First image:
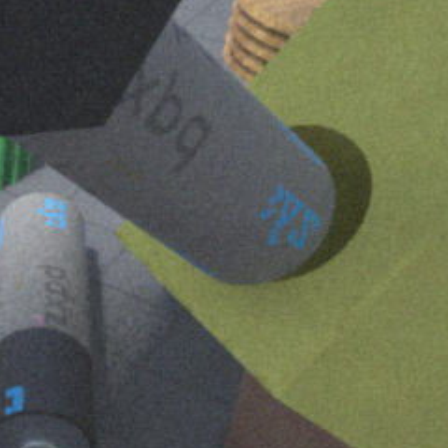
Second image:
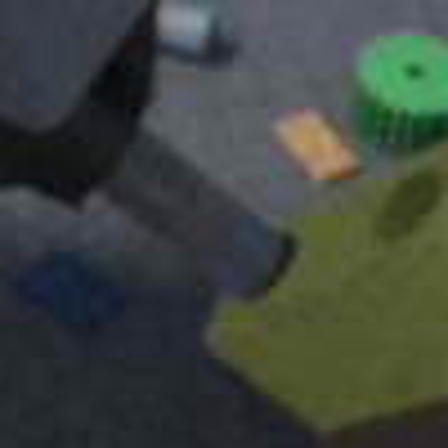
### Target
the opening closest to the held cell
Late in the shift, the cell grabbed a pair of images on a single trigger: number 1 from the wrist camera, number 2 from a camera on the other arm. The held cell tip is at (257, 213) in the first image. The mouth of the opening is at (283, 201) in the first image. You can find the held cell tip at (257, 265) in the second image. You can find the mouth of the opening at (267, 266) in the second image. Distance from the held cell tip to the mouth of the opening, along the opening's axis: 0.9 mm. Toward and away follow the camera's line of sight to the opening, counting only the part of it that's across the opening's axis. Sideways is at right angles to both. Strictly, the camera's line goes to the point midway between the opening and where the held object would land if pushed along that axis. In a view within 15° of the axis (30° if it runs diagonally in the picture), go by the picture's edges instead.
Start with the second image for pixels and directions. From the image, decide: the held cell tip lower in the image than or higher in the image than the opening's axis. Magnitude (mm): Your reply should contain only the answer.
1 mm lower

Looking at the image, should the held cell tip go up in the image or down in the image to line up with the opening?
Up

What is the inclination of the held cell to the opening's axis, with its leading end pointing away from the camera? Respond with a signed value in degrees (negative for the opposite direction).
1.0

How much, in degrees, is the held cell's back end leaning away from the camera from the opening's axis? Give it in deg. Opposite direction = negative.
-1.0

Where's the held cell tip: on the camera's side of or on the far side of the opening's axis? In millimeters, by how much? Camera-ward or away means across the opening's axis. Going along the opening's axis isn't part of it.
3 mm to the far side

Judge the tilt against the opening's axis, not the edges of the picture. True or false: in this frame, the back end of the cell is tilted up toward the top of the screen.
False

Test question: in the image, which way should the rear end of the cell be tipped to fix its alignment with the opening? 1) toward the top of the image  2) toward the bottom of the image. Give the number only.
1
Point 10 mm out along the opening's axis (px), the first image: (240, 164)
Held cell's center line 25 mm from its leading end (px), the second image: (179, 204)
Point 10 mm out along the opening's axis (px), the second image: (237, 241)
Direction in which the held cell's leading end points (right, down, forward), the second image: [0.70, 0.59, 0.39]
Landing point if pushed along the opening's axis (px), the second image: (260, 267)
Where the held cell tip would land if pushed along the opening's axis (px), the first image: (261, 216)
